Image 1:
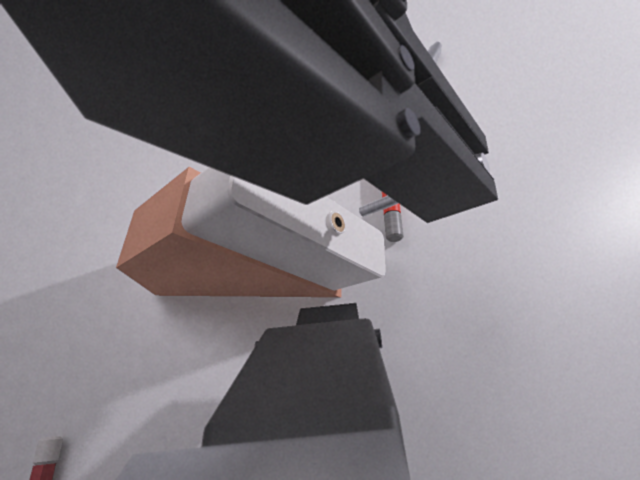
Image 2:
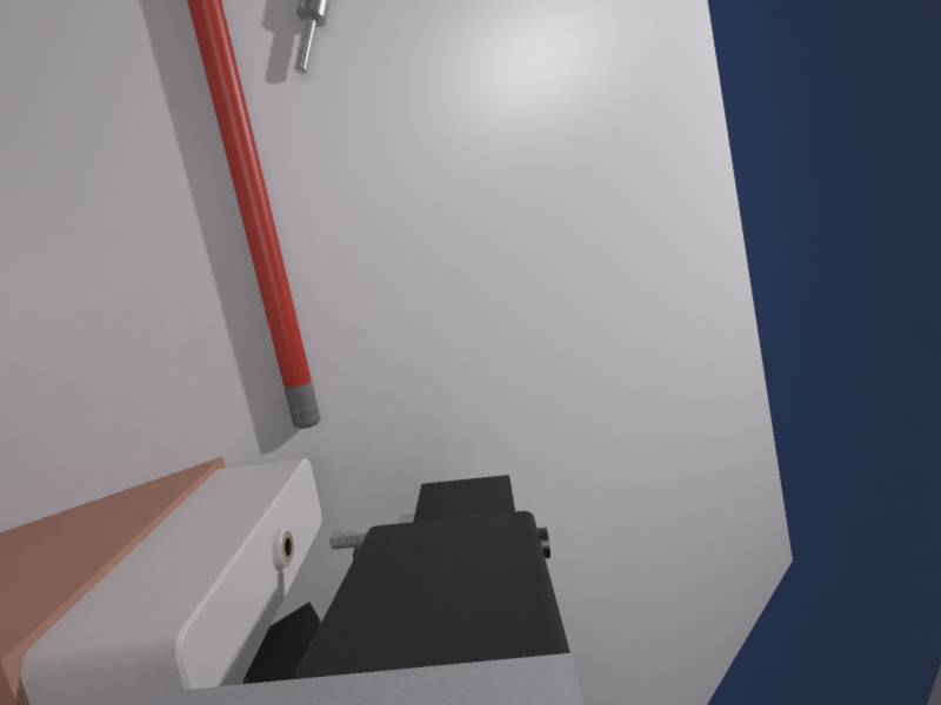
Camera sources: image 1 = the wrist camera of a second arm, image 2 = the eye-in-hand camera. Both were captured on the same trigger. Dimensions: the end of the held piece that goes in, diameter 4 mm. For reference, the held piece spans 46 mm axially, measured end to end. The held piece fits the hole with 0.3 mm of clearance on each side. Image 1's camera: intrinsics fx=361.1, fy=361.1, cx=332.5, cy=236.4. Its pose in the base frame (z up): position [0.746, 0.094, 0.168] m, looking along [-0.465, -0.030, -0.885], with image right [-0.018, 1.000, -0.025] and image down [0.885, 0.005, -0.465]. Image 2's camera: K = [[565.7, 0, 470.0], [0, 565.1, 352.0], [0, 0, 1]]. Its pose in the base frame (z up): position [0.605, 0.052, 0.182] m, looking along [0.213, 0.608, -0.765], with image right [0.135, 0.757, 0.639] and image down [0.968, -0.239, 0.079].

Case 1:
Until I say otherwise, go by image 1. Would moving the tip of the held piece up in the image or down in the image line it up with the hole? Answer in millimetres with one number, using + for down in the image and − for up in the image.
0.0
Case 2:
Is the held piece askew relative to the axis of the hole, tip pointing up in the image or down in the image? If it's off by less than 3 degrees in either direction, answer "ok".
ok
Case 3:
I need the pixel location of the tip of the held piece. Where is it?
[361, 212]
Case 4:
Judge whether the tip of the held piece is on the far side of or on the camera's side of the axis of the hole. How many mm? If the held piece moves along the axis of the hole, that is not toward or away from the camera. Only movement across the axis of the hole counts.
0.0 mm
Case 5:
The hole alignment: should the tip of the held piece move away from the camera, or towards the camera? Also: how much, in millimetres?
0.0 mm
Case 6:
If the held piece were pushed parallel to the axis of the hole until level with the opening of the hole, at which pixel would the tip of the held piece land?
[338, 221]
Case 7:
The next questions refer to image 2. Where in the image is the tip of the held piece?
[330, 541]
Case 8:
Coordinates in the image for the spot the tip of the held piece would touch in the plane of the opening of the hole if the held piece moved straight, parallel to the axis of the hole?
[287, 546]
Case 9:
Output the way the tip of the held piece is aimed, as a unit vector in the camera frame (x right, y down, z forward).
[-0.99, 0.11, 0.02]
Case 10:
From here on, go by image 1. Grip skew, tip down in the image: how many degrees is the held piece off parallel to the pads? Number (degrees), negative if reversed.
0
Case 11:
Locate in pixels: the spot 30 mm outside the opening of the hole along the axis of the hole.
[406, 193]
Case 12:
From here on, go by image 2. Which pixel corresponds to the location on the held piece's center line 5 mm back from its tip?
[350, 539]
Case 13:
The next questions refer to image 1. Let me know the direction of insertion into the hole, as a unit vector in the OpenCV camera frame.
[-0.75, 0.30, 0.59]
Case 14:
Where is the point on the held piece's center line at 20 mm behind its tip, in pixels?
[408, 193]
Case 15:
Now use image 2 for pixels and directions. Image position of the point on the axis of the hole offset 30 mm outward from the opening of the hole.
[405, 532]
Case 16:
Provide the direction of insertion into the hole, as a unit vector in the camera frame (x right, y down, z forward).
[-0.99, 0.13, 0.03]
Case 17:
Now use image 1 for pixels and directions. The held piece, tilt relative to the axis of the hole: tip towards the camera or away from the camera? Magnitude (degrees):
1 degree away
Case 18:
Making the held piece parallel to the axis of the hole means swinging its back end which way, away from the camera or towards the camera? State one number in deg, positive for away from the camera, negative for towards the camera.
1
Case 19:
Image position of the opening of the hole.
[338, 222]
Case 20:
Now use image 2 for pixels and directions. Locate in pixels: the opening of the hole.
[287, 547]
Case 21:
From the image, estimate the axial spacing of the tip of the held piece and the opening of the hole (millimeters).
11.0
